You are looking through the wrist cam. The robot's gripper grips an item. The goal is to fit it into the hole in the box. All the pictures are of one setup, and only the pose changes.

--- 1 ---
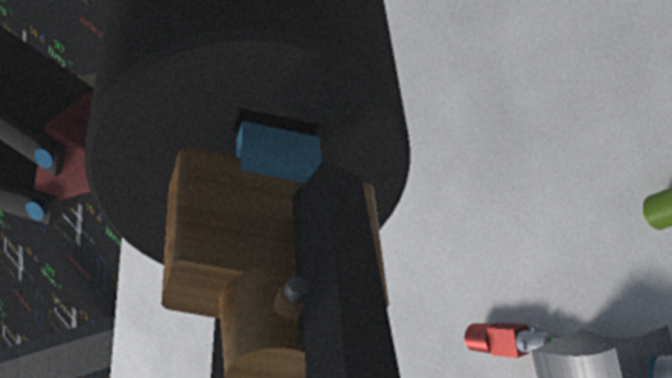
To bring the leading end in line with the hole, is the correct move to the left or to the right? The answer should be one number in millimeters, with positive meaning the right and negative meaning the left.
0
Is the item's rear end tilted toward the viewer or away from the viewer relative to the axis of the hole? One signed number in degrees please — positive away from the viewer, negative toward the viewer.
0
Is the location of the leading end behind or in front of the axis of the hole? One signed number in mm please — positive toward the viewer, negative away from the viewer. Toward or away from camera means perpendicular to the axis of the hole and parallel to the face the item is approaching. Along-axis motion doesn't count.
0

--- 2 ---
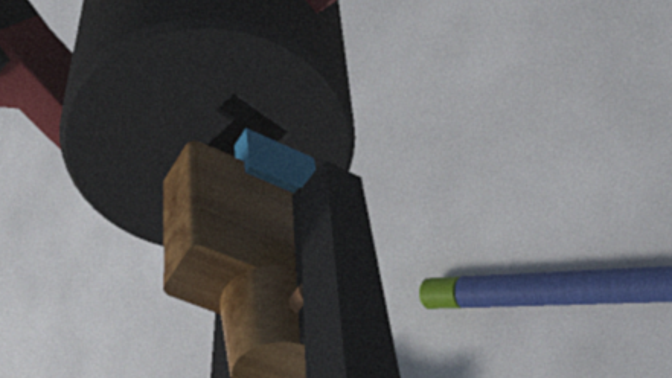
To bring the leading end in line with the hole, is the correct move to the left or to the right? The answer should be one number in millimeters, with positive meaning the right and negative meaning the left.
-4
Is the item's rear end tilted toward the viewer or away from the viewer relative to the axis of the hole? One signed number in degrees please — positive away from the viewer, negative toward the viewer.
-4
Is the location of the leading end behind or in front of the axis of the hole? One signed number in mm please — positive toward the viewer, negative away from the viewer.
8

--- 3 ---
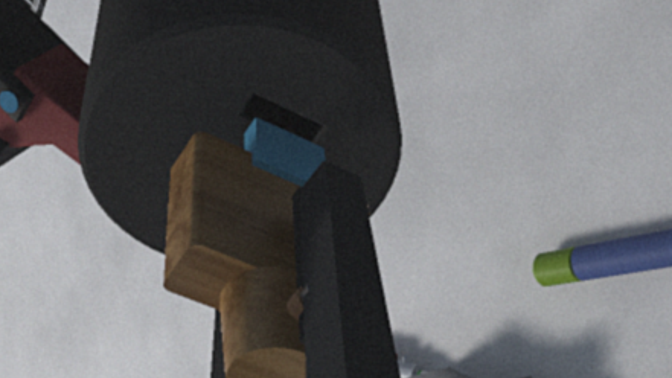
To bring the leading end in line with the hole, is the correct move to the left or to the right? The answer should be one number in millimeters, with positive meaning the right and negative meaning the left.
0
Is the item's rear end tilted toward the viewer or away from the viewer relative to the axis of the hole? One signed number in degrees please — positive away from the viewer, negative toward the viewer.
0
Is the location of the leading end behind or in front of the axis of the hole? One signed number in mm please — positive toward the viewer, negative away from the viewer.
0

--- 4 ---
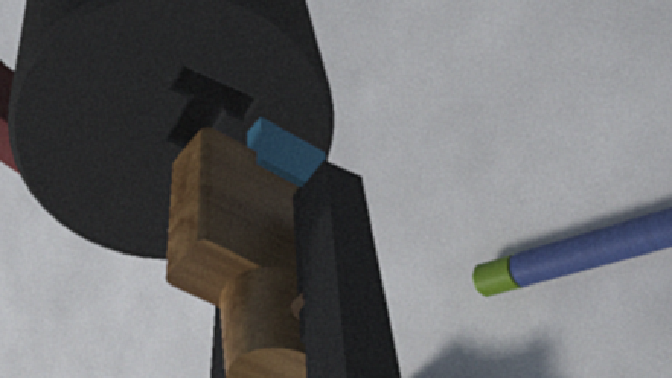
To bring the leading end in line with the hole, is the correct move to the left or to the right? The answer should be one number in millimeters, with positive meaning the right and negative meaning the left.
-10
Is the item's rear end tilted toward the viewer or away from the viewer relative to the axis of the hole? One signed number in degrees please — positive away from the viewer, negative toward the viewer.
4
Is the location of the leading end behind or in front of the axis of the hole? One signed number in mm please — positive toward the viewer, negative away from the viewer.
-5

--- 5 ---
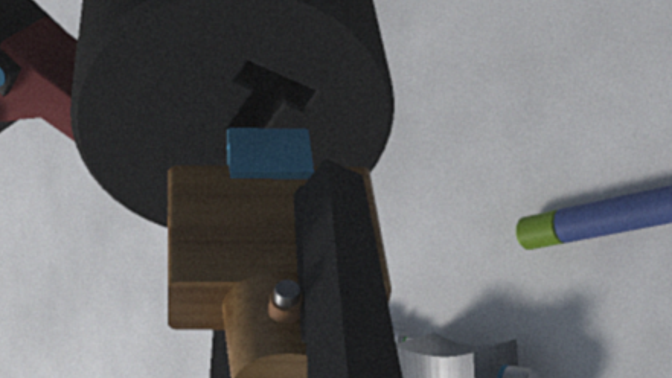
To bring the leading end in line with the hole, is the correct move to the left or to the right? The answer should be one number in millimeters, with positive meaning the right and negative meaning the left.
0
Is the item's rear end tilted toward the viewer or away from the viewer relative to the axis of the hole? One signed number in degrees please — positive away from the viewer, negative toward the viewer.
0
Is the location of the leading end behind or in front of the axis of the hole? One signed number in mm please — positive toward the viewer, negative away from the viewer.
-3

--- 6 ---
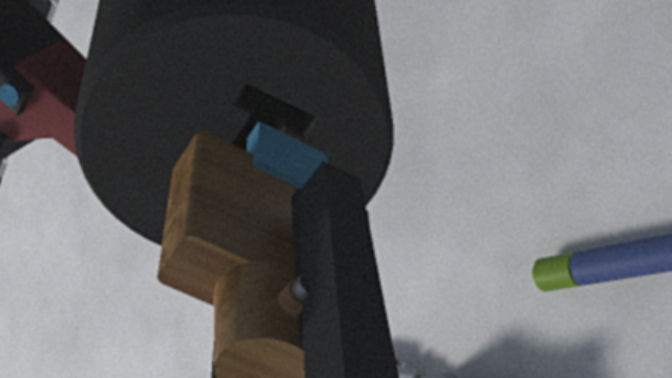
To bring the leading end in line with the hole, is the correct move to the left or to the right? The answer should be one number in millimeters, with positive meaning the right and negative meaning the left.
-2
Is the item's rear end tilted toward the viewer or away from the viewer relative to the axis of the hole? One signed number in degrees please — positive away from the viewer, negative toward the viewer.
-2
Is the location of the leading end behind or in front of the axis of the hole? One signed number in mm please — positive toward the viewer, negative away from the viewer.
-1

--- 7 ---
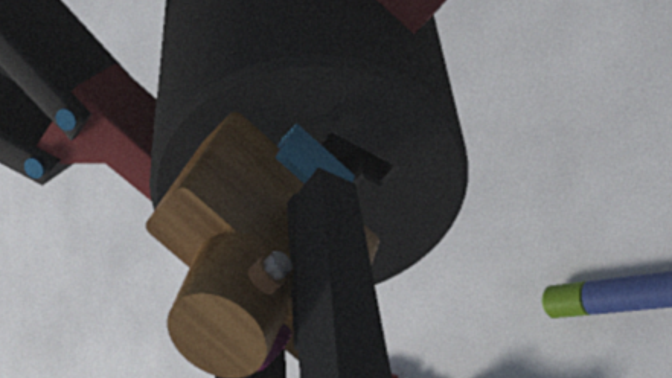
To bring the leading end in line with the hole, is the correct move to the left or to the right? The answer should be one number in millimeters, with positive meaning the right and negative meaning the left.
6
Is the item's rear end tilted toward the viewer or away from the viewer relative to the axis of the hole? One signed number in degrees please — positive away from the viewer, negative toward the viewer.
-13
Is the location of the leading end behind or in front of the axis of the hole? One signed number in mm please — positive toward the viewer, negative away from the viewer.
5

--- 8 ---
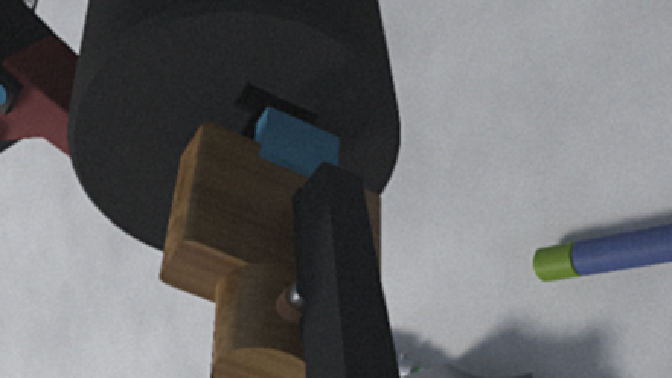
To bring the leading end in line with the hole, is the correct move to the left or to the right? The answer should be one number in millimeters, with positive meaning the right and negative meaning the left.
-3
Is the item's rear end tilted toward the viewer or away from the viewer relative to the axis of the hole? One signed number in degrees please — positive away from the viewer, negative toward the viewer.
2
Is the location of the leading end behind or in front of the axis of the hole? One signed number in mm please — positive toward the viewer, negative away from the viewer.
-2
